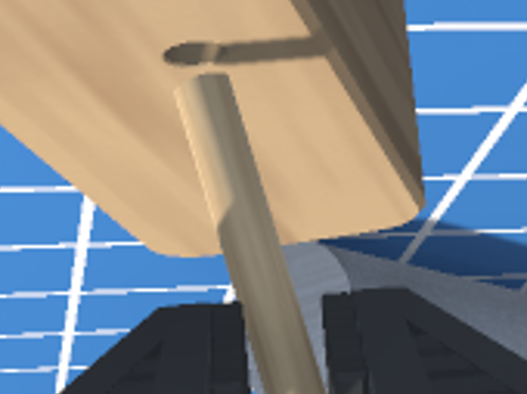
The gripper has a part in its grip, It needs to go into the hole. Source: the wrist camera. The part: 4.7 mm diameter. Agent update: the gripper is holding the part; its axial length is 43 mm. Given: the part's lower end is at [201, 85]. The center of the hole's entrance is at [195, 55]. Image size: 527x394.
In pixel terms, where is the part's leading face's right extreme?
[229, 77]

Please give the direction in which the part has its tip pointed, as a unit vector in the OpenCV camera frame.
[-0.29, -0.93, 0.23]

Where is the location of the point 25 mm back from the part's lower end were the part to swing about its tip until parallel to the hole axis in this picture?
[224, 379]

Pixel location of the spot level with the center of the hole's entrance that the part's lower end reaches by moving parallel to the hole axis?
[199, 56]

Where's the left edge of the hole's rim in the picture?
[164, 57]

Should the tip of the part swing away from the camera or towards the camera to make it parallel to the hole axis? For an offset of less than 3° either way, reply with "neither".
neither

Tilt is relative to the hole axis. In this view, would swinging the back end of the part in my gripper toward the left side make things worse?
No

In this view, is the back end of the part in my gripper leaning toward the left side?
No

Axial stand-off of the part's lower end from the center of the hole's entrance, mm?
2.5 mm
